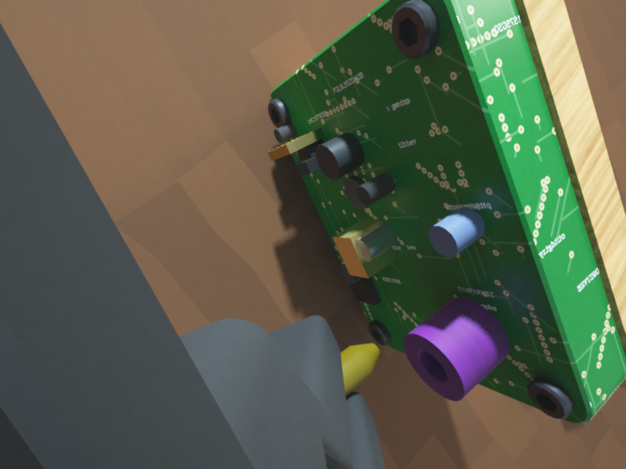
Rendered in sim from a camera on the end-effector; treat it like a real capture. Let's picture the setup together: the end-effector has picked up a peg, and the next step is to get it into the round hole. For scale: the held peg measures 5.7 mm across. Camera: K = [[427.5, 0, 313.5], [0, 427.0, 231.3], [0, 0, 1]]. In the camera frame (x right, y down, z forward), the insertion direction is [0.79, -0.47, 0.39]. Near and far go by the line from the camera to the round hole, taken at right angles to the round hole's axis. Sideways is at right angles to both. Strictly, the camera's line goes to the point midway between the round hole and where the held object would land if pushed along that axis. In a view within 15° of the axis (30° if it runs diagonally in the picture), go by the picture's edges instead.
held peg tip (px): [375, 348]
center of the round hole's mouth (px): [431, 367]
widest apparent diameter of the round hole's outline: 38 px
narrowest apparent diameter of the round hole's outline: 15 px
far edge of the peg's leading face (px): [374, 350]
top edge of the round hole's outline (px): [419, 352]
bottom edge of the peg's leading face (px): [380, 354]
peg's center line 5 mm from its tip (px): [352, 366]
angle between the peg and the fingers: 61°
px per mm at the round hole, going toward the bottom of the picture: 6.5
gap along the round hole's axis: 0.6 cm
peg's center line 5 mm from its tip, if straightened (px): [352, 366]
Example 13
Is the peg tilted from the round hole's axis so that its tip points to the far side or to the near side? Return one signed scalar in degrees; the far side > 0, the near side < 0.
0
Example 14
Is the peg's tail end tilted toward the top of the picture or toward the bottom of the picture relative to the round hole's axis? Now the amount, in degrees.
0°
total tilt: 0°
